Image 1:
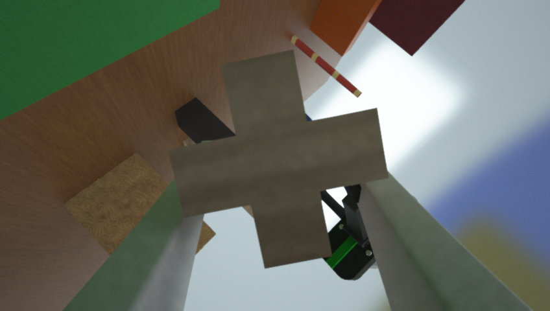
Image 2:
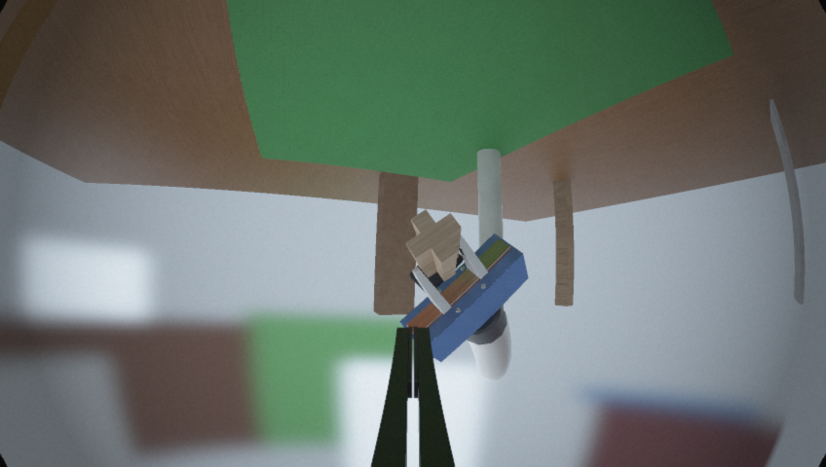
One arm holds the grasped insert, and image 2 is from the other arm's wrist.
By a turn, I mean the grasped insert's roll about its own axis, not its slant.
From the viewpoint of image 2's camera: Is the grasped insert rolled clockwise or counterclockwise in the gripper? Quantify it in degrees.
clockwise, 9°
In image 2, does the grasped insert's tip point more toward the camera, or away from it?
toward
